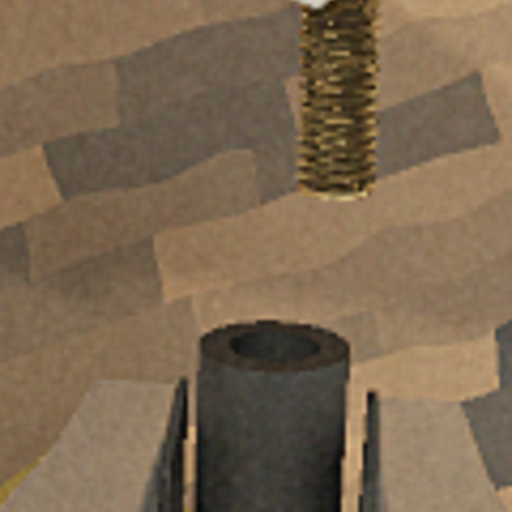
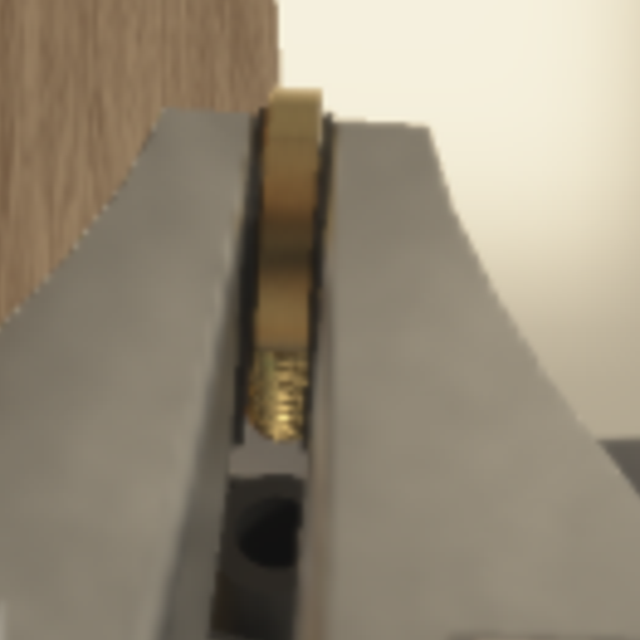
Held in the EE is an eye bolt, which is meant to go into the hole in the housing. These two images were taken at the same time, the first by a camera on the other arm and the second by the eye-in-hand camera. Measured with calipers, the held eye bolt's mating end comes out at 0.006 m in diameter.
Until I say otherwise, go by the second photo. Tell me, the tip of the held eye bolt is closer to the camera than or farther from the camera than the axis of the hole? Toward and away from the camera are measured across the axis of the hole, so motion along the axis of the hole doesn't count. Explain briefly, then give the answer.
The second photo: tip at (284, 412), hole at (277, 532)
The first photo: tip at (336, 189), hole at (274, 345)
Let g be the gap along the axis, d the offset away from the second photo's camera, and s the offset to the right in the second photo
s ≈ 0.1 mm
In the second photo it looks 9.5 mm out along the axis: 0.49 g + 0.87 d = 9.5
In the first photo it looks 11.5 mm out along the axis: 0.94 g + 0.06 d - 0.34 s = 11.5
Solving: g = 12.0 mm, d = 4.2 mm
Answer: farther
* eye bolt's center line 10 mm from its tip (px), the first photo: (339, 54)
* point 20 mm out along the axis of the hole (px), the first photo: (284, 82)
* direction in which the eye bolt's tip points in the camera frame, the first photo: [0.00, 0.98, 0.19]
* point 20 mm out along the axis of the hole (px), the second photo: (283, 401)
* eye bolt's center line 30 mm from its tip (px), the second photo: (290, 180)
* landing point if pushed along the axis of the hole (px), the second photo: (280, 489)
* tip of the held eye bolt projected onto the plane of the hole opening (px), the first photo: (328, 345)
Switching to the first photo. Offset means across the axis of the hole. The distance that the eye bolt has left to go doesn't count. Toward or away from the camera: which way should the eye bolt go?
Toward the camera
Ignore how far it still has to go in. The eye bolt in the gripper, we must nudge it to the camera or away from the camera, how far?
To the camera, 0.6 mm.
